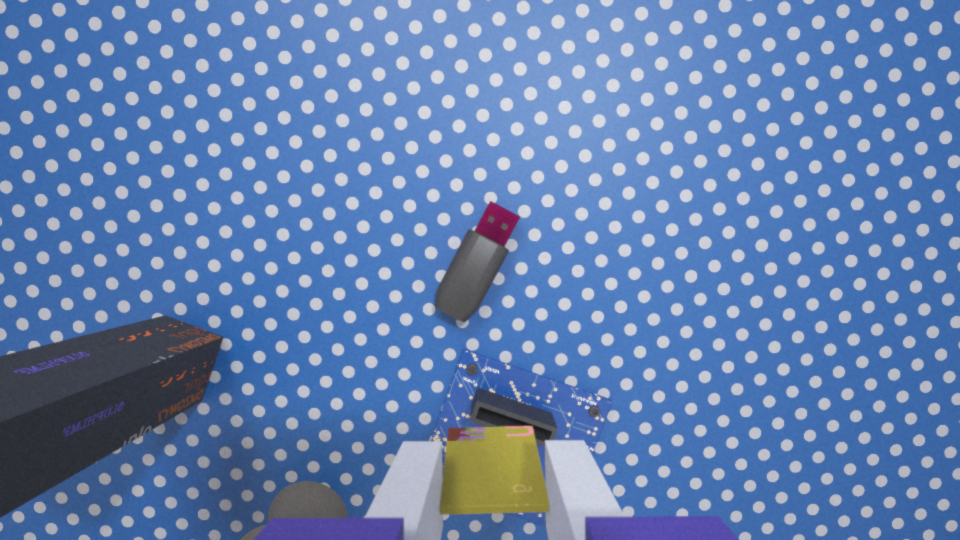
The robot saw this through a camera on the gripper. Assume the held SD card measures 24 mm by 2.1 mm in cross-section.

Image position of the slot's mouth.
(514, 424)
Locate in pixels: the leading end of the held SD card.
(490, 429)
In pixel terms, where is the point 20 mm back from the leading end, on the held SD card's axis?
(492, 474)
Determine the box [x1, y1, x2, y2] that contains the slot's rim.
[475, 406, 552, 443]
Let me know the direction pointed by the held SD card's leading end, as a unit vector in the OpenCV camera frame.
[-0.02, -0.20, 0.98]
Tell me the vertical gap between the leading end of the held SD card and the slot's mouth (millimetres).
24
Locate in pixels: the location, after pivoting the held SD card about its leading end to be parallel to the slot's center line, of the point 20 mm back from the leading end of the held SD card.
(491, 464)
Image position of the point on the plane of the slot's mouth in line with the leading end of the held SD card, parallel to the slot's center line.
(489, 400)
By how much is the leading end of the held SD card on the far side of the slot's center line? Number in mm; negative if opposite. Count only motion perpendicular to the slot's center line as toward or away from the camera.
-9
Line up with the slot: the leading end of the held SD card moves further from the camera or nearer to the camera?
further
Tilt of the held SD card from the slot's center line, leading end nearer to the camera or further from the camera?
nearer
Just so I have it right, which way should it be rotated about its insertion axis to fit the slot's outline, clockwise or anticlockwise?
Clockwise
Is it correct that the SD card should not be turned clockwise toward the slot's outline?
No
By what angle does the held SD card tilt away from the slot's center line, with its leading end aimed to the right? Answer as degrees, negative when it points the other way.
-0.6
